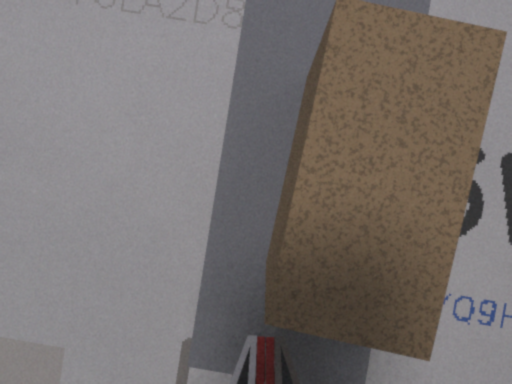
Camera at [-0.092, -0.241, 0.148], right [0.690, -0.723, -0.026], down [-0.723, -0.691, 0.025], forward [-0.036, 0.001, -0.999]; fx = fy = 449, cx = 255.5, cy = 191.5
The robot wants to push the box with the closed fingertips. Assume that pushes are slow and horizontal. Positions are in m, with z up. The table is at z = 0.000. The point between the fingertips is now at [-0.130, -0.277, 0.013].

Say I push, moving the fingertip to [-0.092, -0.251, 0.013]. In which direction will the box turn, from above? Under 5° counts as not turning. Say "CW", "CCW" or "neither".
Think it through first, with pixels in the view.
The push goes from [265, 352] to [293, 203].
In the view, it goes mostly up.
The center of mass is at [351, 180]. Projected to the push's height, it's at [339, 180].
The push's line passes left of the center of mass.
Pushing up, left of the center of mass, turns it clockwise.
Answer: CW
